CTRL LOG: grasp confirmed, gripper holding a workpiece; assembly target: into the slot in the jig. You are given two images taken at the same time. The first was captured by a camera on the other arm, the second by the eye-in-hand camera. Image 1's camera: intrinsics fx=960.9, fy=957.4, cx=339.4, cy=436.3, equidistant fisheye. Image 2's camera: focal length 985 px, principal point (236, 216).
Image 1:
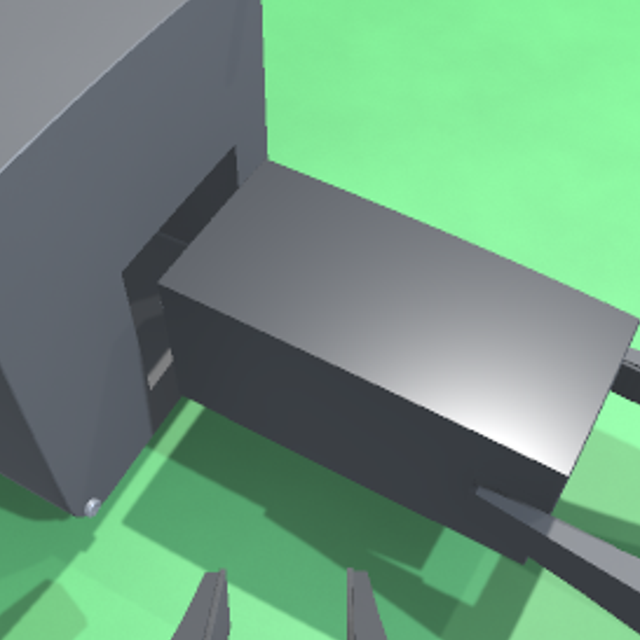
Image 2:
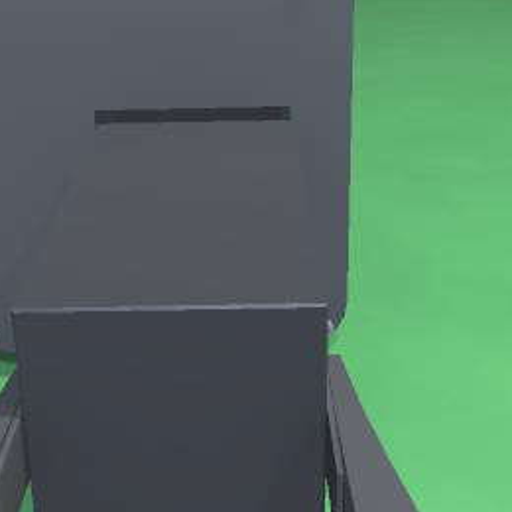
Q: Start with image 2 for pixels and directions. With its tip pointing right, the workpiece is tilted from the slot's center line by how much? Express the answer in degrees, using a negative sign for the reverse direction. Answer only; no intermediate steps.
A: 1
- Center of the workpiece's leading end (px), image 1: (219, 278)
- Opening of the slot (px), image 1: (190, 269)
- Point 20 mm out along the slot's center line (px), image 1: (265, 302)
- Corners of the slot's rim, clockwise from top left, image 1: (235, 144), (245, 267), (150, 390), (121, 272)
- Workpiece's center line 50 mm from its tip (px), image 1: (416, 368)
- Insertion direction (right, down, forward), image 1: [-0.88, -0.42, 0.22]
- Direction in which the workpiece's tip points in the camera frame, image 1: [-0.88, -0.43, 0.22]
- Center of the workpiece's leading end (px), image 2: (198, 211)
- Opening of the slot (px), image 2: (195, 200)
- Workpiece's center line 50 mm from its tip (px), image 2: (188, 313)
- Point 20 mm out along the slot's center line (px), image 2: (192, 233)
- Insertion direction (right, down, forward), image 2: [-0.01, -0.36, 0.93]
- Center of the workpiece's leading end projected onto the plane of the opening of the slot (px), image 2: (199, 200)
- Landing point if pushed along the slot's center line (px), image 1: (193, 267)
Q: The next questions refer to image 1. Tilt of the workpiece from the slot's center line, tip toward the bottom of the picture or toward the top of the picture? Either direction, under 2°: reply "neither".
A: neither
